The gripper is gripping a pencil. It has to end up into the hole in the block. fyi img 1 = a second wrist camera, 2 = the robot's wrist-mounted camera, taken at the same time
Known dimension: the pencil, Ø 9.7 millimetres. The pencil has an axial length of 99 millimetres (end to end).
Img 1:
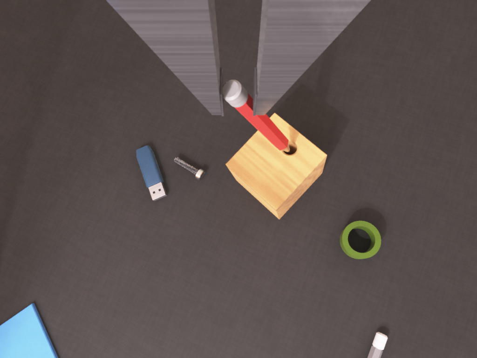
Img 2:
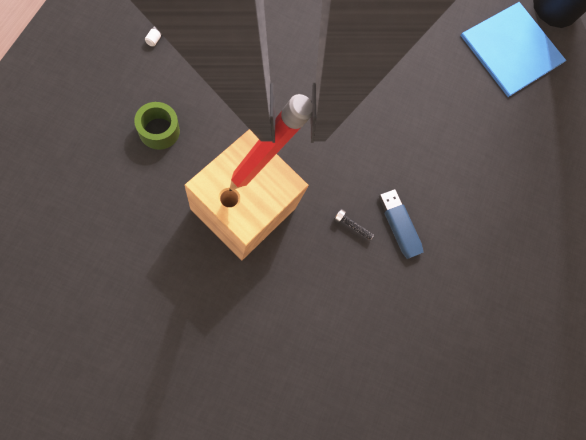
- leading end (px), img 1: [289, 151]
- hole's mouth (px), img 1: [289, 147]
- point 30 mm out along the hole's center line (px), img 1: [288, 131]
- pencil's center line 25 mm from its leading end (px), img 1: [279, 140]
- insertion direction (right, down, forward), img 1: [0.15, 0.24, 0.96]
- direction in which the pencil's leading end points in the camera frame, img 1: [0.39, 0.21, 0.90]
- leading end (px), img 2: [230, 190]
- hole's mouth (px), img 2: [229, 198]
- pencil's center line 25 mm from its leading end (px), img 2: [243, 175]
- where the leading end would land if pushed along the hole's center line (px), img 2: [229, 191]
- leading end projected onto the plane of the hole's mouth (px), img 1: [289, 152]
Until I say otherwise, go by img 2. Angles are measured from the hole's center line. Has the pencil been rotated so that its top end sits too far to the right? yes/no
yes
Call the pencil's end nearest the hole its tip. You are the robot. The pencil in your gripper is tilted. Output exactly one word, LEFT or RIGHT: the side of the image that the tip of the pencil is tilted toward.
LEFT
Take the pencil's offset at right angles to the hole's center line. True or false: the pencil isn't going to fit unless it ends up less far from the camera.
True
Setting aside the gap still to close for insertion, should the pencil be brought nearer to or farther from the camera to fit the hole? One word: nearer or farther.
nearer
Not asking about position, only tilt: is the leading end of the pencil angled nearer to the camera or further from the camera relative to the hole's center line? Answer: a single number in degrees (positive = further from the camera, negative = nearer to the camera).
-1
